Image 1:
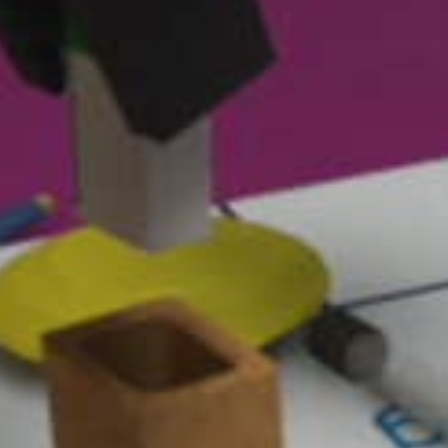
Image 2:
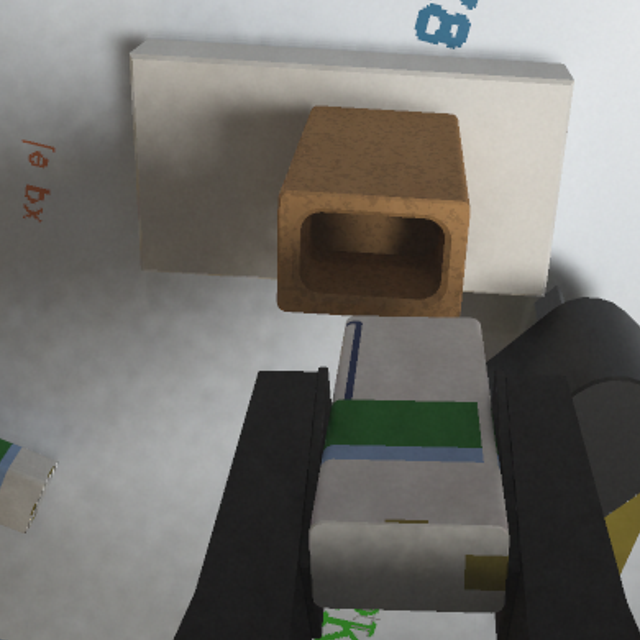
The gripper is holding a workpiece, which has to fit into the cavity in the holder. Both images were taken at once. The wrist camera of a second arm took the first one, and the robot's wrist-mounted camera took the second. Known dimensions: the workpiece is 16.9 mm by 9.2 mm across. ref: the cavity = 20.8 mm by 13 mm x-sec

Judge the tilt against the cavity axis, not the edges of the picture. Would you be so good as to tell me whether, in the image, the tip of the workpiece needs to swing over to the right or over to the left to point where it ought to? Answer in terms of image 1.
It needs to swing 2.8° over to the right.

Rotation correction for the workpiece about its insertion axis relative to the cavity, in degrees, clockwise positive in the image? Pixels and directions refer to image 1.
+3.3

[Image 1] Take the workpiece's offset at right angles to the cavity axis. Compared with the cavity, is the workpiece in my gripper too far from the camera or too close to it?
It's too close to the camera.
